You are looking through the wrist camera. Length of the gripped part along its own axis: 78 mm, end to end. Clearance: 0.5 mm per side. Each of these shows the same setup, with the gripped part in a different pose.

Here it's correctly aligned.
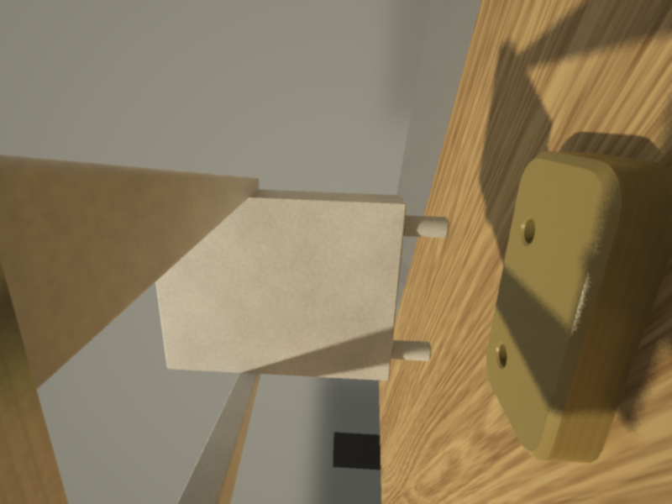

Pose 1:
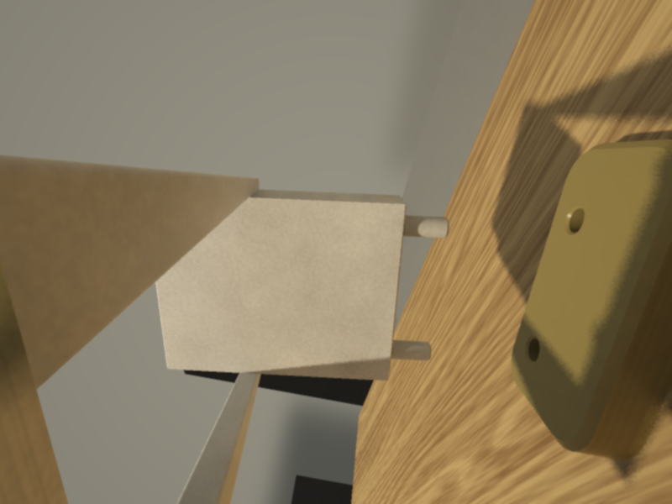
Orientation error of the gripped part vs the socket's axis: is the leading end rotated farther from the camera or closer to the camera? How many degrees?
1.4° closer
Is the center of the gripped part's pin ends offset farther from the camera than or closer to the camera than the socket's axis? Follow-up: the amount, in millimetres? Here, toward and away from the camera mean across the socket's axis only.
2 mm farther
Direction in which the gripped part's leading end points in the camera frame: [1.00, 0.05, -0.02]
